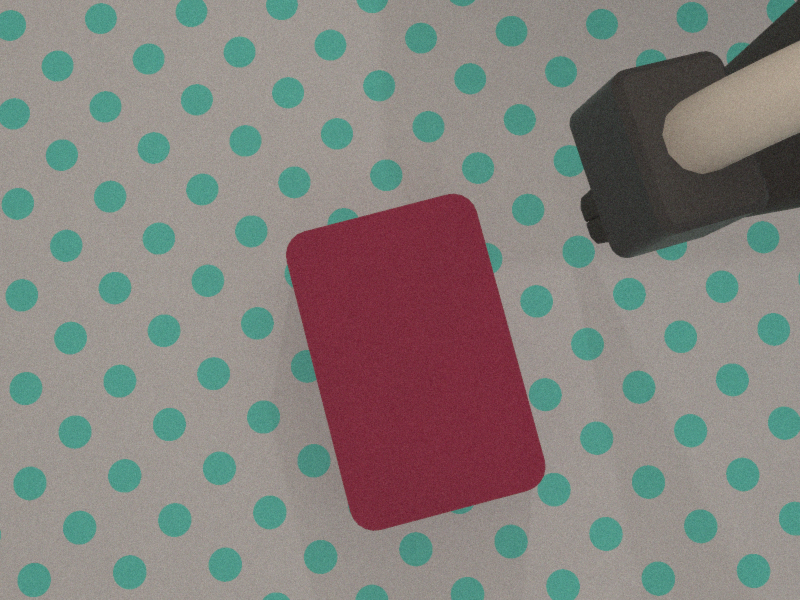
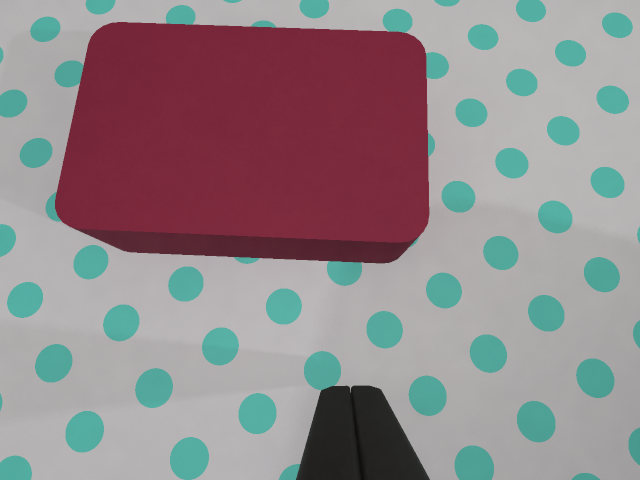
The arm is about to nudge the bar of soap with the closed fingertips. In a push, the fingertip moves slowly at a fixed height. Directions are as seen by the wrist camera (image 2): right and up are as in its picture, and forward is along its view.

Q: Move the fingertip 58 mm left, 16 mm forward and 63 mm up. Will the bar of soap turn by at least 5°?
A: Yes.
